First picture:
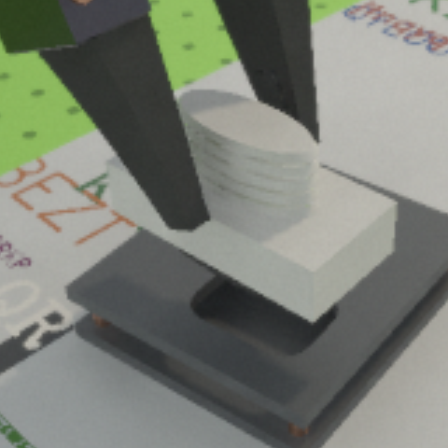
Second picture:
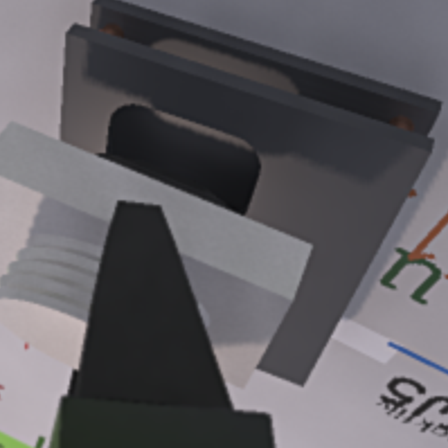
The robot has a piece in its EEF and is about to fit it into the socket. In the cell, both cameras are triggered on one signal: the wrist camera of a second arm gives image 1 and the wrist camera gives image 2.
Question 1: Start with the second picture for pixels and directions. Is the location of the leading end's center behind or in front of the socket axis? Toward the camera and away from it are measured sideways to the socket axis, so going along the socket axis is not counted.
in front
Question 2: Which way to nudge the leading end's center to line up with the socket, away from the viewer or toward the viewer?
away
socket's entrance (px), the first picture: (264, 306)
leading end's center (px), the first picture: (251, 273)
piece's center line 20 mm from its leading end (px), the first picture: (248, 205)
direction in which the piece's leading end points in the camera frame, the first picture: [-0.01, 0.76, 0.65]
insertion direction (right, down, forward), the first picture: [0.01, 0.76, 0.65]
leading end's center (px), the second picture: (167, 193)
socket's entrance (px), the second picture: (179, 166)
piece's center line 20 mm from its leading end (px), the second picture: (129, 258)
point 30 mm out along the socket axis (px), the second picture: (127, 259)
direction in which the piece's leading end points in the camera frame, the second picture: [0.39, -0.69, 0.61]
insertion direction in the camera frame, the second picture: [0.38, -0.69, 0.62]
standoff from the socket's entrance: 11.7 mm
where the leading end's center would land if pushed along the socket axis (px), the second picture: (185, 159)
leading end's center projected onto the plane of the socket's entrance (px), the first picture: (254, 309)
